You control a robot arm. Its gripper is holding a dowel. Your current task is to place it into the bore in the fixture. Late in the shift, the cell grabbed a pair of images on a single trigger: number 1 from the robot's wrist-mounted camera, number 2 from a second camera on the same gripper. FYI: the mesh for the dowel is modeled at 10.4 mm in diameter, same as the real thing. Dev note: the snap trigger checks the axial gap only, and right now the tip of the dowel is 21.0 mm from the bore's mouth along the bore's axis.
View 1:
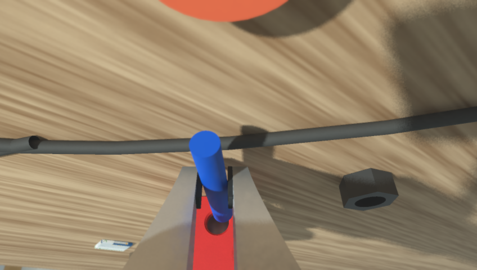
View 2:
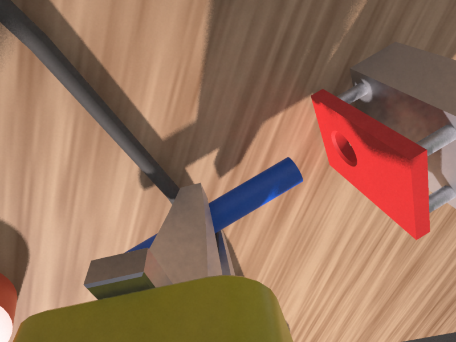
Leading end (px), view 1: (223, 212)
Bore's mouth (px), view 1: (217, 222)
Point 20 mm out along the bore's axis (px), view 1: (213, 210)
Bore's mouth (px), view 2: (343, 148)
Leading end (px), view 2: (295, 169)
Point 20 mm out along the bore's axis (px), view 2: (298, 175)
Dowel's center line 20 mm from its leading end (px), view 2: (247, 197)
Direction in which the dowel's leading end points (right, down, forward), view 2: [0.86, -0.50, 0.05]
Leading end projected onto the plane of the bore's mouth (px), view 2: (344, 140)
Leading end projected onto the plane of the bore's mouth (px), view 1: (226, 224)

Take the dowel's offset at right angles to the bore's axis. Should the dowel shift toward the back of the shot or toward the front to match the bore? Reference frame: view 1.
Toward the back

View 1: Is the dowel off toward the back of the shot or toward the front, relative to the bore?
Toward the front

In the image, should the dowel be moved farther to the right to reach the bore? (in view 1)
No

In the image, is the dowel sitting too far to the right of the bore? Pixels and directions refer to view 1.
Yes

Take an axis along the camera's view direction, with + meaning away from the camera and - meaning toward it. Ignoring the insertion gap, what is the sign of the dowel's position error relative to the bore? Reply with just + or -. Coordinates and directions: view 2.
-

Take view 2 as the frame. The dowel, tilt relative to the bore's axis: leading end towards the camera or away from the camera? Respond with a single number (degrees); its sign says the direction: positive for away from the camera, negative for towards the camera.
0.0
